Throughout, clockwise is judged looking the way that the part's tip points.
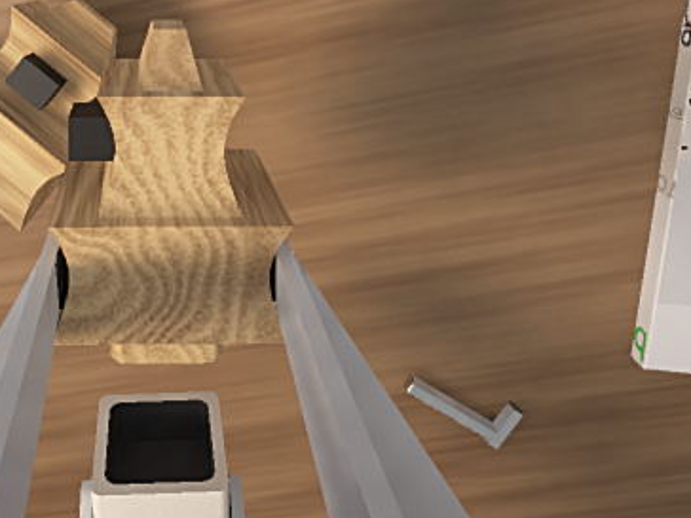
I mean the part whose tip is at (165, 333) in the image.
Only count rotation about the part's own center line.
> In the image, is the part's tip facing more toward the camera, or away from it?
Away
